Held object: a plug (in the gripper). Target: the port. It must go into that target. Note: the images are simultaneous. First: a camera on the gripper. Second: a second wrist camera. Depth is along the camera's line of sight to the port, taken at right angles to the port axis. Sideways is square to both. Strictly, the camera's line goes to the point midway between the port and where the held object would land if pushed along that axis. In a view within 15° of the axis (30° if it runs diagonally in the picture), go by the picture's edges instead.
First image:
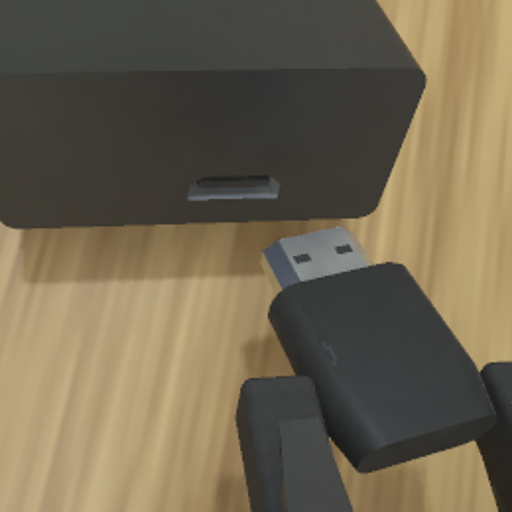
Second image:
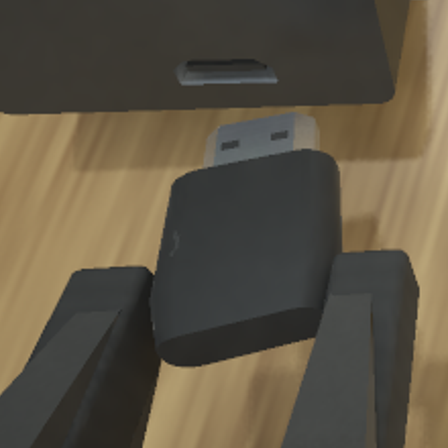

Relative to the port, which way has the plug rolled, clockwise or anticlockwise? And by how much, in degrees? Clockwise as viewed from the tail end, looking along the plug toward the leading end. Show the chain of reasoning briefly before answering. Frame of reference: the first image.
Across its leading end, its midline runs from (261, 252) to (351, 232)
Matched to the port, that would run from (261, 251) to (350, 233)
So it's rolled about 2° anticlockwise
=> Anticlockwise, 2 degrees
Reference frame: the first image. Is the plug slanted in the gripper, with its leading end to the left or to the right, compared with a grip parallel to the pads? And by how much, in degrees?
Left, 11 degrees
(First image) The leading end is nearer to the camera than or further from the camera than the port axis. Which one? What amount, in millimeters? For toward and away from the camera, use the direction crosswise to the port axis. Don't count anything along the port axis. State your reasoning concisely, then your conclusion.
The first image: leading end at (306, 242), port at (234, 187)
The second image: leading end at (262, 128), port at (224, 71)
Let g be the gap along the axis, d the offset away from the first image's camera, and s the offset to the right in the first image
s ≈ 8.1 mm
In the first image it looks 10.0 mm out along the axis: 0.7 g + 0.71 d - 0.04 s = 10.0
In the second image it looks 7.2 mm across the axis (right is positive): 0.79 d + 0.61 s = 7.2
Solving: g = 11.8 mm, d = 2.9 mm
=> Further, 2.9 mm
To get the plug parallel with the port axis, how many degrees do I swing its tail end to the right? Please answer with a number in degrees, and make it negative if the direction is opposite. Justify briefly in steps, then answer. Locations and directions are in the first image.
Leading end at (306, 242)
30 mm back along its center line: (422, 436)
If it were straight, that would be at (371, 445)
The difference has a component of 53.0 px to the right
At about 9.34 px/mm, that's 53.0 / 9.34 = 5.7 mm
Its tail end leans asin(5.7 / 30) = 11° that way, so its leading end points to the left
=> -11
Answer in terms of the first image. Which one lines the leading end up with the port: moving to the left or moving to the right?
Left
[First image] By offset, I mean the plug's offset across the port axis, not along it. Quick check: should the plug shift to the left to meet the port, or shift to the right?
It should shift to the left.
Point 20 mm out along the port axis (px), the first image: (258, 290)
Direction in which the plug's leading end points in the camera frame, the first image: [-0.27, -0.69, 0.68]
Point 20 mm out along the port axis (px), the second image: (178, 178)
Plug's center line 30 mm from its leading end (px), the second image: (247, 329)
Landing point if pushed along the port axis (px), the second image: (282, 69)
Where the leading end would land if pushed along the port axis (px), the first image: (288, 185)
